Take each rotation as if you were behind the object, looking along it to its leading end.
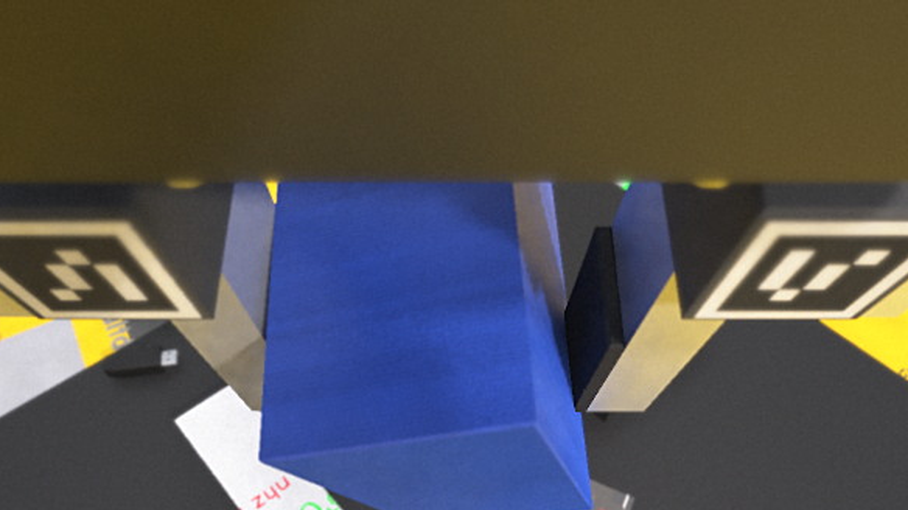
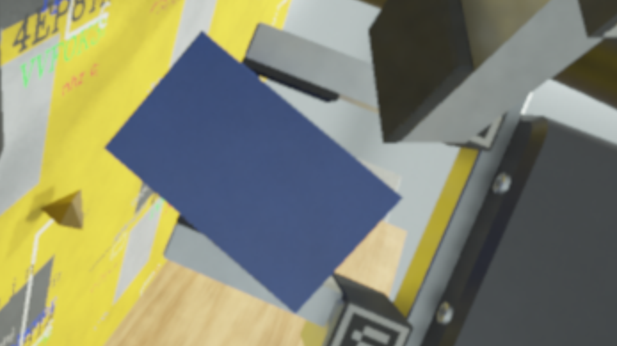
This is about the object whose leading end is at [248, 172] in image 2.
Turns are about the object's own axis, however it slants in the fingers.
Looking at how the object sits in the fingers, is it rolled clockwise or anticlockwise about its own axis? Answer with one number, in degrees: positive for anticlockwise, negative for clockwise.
18
